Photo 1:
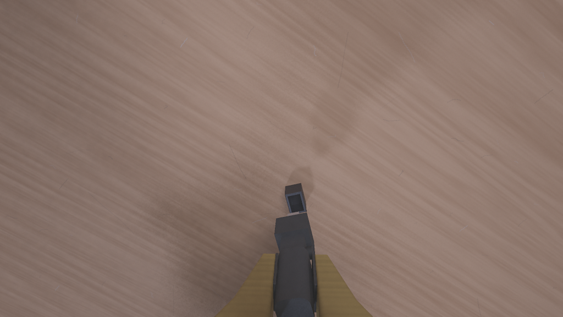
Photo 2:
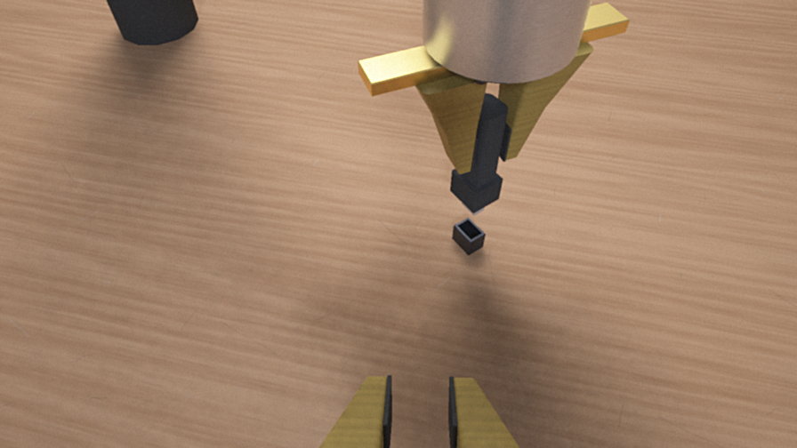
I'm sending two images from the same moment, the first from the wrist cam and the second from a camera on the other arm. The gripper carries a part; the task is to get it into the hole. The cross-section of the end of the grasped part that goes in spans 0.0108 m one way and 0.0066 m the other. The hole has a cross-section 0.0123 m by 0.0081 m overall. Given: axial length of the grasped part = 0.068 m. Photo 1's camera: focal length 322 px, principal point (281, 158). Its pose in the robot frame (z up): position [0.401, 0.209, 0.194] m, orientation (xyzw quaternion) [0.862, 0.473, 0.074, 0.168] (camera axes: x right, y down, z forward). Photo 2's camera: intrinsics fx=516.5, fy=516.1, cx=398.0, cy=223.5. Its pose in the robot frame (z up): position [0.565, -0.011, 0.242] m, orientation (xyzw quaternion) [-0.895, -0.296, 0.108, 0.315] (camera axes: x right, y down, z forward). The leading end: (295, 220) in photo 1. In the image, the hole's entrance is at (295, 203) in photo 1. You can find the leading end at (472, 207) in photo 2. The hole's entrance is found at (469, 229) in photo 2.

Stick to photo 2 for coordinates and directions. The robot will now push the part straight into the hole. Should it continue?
Yes. It's lined up and straight, so guide it straight in.
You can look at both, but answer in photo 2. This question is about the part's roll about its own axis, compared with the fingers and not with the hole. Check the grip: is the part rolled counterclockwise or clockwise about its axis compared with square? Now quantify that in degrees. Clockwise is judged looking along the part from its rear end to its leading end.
13° counterclockwise
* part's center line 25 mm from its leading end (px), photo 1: (295, 246)
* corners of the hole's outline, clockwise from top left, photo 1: (287, 196), (299, 193), (304, 210), (291, 213)
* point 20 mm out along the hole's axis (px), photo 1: (296, 220)
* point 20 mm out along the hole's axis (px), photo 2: (473, 206)
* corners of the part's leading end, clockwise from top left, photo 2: (461, 204), (470, 199), (483, 210), (474, 216)
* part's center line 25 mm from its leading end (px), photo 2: (477, 174)
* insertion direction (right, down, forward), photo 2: [0.01, 0.63, 0.78]
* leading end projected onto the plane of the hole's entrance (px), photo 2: (468, 229)
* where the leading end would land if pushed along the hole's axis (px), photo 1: (295, 203)
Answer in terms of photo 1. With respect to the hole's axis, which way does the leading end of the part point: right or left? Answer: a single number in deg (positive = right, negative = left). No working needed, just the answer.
+1
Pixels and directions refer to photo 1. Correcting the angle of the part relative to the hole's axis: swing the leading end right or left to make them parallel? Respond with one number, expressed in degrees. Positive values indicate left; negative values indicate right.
+1
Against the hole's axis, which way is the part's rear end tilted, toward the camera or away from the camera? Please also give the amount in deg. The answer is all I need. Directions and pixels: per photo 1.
0°
